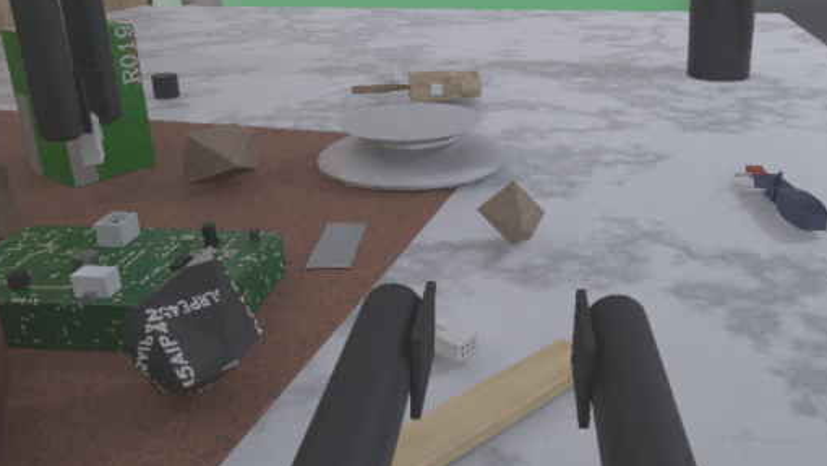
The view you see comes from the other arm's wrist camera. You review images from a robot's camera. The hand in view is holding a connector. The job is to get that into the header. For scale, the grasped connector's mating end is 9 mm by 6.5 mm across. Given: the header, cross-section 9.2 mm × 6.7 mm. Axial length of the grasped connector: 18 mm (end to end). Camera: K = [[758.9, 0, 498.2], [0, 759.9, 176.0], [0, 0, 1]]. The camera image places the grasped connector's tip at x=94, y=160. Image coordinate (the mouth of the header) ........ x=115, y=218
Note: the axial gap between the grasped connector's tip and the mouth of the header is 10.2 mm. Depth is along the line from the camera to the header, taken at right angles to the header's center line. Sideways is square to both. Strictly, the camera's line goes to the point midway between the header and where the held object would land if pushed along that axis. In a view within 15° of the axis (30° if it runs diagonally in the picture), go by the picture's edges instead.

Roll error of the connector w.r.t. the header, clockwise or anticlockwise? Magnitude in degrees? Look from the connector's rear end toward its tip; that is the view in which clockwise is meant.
Hard to tell from this view: probably between 20° anticlockwise and 50° anticlockwise. I'd look again from closer, or from another side.
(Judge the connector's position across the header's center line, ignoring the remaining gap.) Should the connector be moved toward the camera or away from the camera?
toward the camera
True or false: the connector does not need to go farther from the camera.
True
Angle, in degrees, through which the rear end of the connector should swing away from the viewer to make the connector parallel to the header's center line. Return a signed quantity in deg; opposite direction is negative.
6
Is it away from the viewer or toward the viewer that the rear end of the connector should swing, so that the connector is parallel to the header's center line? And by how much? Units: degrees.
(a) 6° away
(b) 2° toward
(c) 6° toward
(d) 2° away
a
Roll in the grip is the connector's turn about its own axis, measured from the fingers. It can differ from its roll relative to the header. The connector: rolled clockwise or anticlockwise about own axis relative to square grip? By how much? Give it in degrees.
Can't tell exactly from this view: somewhere between 14° anticlockwise and 44° anticlockwise. I'd look again from closer, or from another side.
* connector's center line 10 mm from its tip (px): x=88, y=136
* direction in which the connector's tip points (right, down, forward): [0.02, 0.89, 0.45]
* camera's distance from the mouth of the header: 29.9 cm
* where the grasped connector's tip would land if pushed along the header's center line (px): x=99, y=185
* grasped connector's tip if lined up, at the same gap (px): x=110, y=191
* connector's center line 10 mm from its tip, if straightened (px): x=90, y=135
